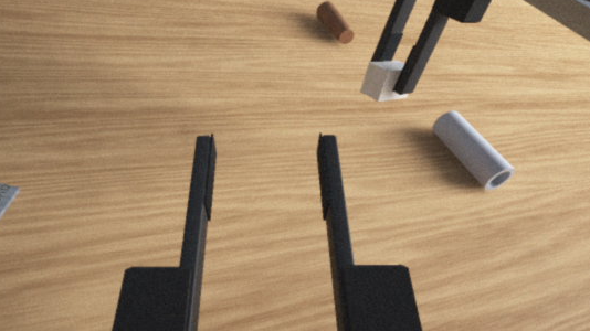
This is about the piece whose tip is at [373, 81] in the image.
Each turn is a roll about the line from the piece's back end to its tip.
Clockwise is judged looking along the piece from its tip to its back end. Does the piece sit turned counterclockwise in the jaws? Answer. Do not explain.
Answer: Yes
